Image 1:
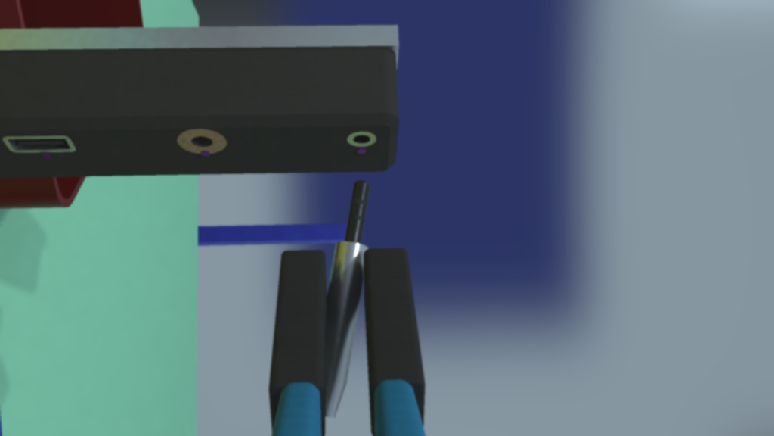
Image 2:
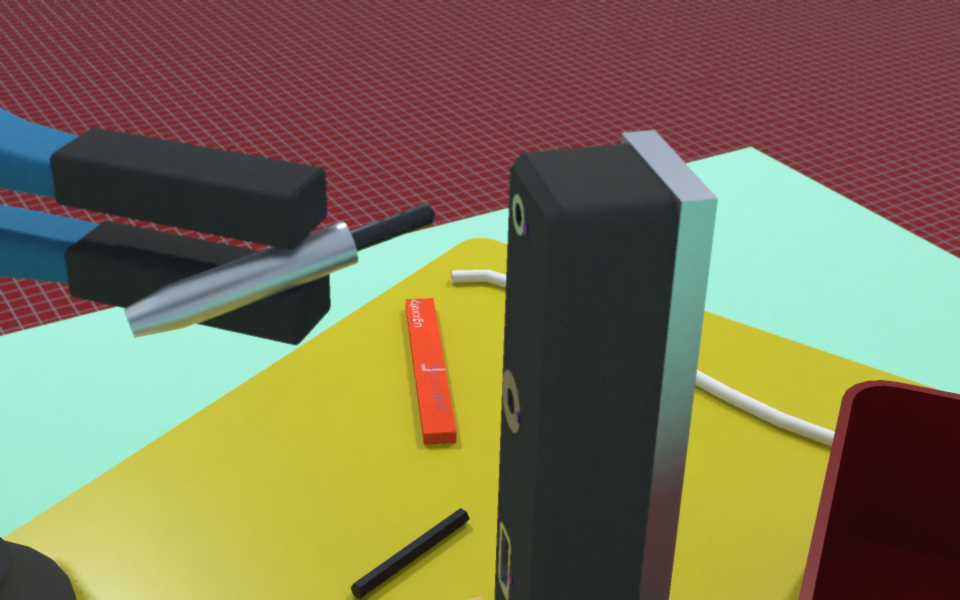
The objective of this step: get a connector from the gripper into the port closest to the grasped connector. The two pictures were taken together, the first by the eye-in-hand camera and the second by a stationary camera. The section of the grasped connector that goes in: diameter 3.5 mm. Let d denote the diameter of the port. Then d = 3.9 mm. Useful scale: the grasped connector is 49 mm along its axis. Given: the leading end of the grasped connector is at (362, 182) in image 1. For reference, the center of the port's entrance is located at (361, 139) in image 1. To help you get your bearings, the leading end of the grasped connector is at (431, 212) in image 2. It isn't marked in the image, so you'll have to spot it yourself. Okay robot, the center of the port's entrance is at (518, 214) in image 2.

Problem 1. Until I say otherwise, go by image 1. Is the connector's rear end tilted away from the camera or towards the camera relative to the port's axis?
away
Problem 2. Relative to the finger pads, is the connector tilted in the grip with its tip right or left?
right
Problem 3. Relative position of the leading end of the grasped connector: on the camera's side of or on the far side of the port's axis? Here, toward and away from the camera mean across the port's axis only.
camera's side
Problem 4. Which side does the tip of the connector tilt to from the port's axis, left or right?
right
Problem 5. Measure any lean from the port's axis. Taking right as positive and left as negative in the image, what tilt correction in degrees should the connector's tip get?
-11°
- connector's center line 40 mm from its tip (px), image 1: (331, 370)
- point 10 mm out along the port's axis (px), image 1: (362, 178)
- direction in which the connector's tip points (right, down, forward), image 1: [0.15, -0.96, 0.25]
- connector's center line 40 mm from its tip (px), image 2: (187, 302)
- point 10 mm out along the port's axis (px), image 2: (456, 220)
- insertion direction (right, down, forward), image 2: [0.97, -0.11, 0.23]
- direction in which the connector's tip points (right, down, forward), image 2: [0.89, -0.35, 0.28]
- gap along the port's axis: 13 mm
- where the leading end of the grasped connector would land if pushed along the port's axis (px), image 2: (511, 204)
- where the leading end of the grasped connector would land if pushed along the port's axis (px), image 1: (361, 129)
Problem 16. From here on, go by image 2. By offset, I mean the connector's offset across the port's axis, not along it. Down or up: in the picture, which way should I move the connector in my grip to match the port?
down
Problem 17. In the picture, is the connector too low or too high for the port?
It's too high in the picture.
